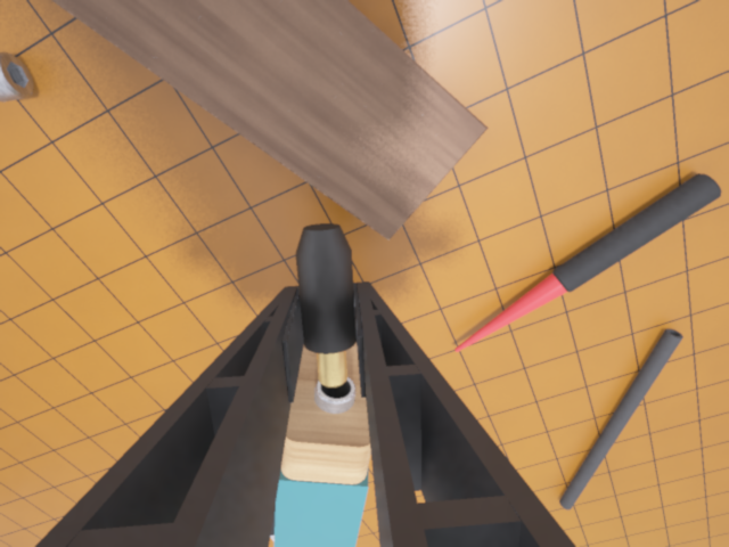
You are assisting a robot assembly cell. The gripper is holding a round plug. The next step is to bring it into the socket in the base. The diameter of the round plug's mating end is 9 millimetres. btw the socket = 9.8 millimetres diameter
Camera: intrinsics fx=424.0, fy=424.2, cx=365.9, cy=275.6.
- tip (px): (333, 381)
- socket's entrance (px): (335, 387)
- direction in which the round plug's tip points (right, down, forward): [0.04, 0.95, 0.31]
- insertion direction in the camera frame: [-0.13, 0.85, 0.50]
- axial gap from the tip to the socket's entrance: 2.0 mm
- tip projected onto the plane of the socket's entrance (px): (332, 386)
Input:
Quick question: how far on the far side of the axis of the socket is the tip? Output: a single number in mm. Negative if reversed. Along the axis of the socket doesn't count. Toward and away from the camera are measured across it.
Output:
0.1
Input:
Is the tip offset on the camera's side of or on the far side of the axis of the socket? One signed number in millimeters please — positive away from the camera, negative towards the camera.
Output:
0.1
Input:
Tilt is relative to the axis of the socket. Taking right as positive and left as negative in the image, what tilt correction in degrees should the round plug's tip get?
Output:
-10°
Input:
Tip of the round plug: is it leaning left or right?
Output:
Right.
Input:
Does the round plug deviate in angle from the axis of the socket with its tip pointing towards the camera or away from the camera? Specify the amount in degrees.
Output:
towards, 13°
